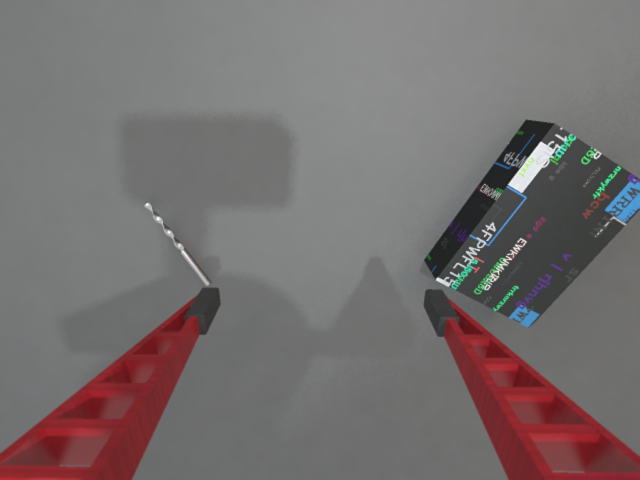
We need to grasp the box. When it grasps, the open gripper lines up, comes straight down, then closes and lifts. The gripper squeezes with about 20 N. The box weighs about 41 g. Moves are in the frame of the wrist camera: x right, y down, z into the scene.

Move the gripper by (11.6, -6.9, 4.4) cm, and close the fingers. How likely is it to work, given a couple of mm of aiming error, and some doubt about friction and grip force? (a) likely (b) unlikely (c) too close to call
b

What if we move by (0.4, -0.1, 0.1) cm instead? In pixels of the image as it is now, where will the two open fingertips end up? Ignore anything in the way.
(230, 293) and (431, 295)

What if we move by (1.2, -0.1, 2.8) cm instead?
(261, 284) and (431, 285)

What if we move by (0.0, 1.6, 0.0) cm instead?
(220, 336) and (423, 338)

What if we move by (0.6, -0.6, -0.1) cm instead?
(234, 281) and (439, 283)

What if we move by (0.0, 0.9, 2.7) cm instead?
(237, 305) and (407, 306)

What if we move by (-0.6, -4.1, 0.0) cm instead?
(204, 193) and (407, 194)

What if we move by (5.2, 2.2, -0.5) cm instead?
(351, 356) and (563, 358)
